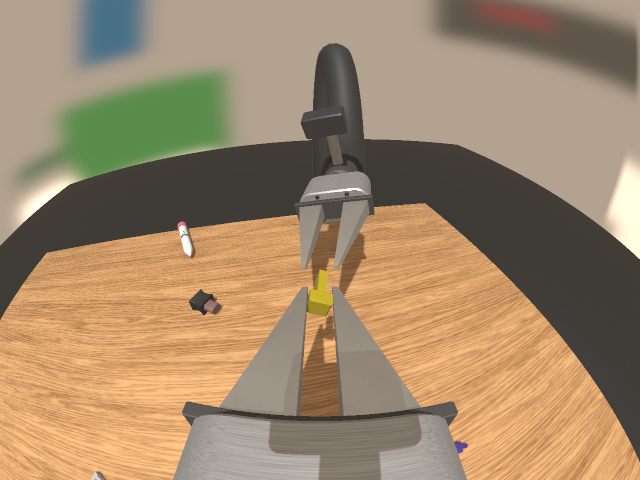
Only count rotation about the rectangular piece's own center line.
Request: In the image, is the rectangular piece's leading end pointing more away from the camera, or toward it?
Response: away

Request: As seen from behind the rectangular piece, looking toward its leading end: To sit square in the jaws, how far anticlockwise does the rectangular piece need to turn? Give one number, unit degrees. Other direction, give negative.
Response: 16
